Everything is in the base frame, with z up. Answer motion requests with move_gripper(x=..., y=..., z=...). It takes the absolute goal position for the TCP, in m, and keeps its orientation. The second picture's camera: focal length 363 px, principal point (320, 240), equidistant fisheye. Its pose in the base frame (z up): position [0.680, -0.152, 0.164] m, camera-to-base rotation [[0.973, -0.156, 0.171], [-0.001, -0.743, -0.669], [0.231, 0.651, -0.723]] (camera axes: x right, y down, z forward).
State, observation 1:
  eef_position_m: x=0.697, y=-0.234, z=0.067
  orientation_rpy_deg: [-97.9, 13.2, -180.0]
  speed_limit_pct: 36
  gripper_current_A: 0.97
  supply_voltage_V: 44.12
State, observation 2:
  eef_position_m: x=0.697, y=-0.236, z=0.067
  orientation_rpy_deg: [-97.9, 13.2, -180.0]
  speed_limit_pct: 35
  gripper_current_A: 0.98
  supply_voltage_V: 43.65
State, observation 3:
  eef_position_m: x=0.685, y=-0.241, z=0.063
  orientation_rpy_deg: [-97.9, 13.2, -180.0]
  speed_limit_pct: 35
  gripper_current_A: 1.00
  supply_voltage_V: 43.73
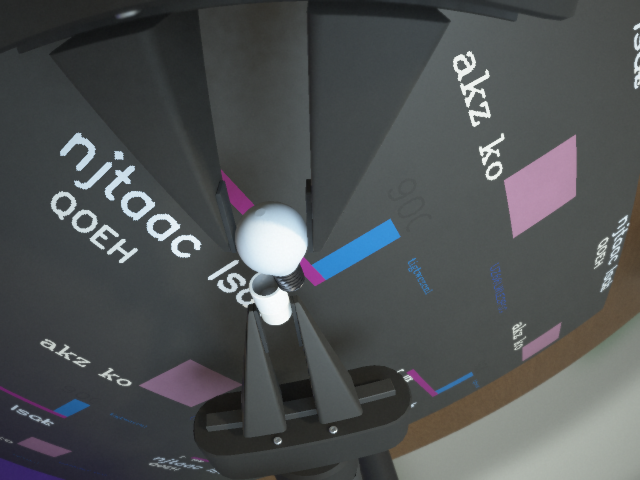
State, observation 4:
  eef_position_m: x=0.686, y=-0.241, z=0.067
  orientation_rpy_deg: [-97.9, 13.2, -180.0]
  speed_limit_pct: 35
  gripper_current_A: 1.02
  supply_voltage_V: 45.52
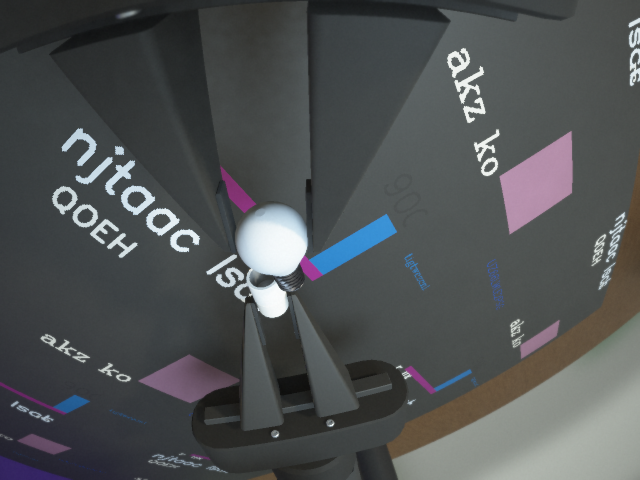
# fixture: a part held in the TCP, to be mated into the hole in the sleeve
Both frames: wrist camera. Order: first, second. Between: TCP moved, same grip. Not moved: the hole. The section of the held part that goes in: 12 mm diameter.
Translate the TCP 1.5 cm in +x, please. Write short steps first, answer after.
Now at x=0.686, y=-0.241, z=0.067
Move by x=0.015, y=0.000, z=0.000
x: 0.686 + 0.015 = 0.701
y: -0.241 + 0.000 = -0.241
z: 0.067 + 0.000 = 0.067
Answer: move_gripper(x=0.701, y=-0.241, z=0.067)

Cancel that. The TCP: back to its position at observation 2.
move_gripper(x=0.697, y=-0.236, z=0.067)
